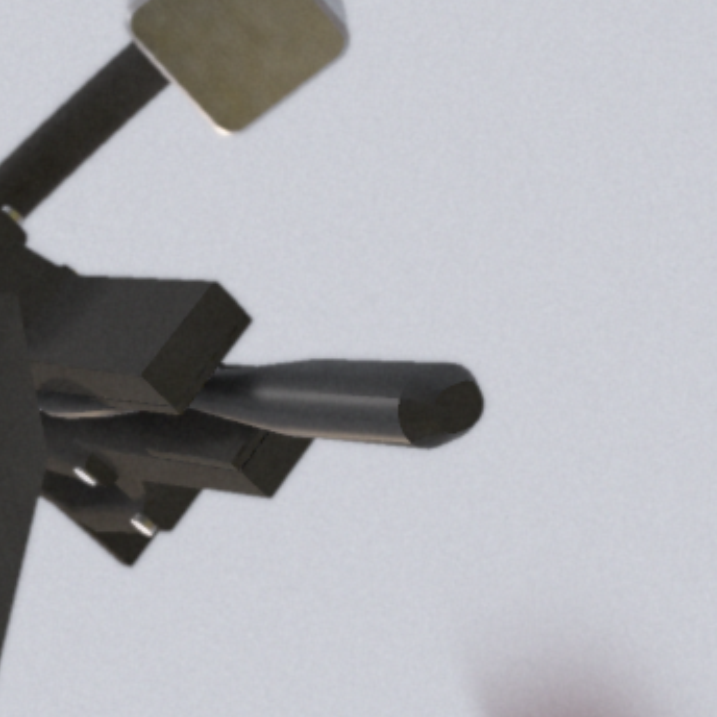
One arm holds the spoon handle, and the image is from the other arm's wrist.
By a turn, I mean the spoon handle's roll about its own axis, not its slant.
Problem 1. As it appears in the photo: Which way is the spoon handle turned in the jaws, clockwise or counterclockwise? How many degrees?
Clockwise, 32°
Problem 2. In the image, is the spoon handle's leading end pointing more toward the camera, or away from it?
Toward
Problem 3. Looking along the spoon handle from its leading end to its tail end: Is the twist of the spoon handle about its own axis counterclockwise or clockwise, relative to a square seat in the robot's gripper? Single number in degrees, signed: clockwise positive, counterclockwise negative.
32
